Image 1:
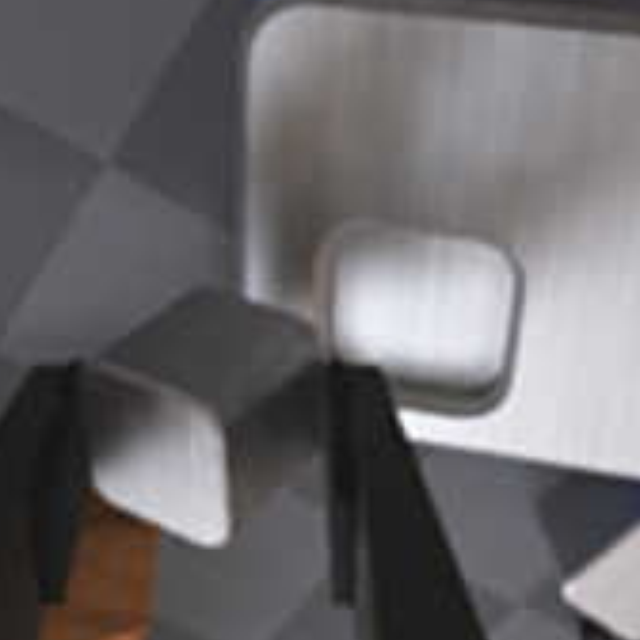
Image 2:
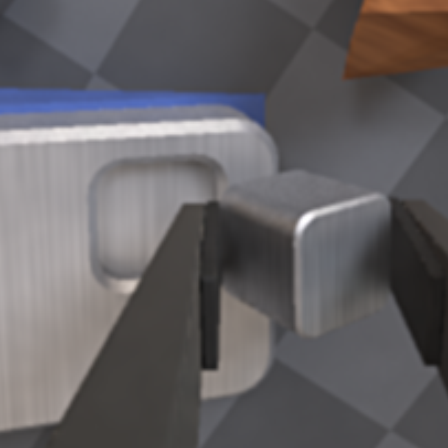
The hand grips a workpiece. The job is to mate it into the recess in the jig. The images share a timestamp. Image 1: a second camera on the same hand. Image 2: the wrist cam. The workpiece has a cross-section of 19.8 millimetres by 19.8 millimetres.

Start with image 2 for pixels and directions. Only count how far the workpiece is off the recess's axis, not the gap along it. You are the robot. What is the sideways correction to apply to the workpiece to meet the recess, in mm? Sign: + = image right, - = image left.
-16.2 mm
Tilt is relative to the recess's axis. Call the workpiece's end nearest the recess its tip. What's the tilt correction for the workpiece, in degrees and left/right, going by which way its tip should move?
20° right
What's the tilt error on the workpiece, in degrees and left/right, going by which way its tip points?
20° left
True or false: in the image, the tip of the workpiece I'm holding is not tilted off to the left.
False
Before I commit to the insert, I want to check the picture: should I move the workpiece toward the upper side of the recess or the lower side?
Move it toward the lower side in the picture.
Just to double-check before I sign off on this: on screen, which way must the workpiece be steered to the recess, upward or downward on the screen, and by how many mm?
Downward, 1.9 mm
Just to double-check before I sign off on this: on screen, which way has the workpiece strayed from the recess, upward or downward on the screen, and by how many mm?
Upward, 1.9 mm
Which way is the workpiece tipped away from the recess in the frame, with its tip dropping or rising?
dropping
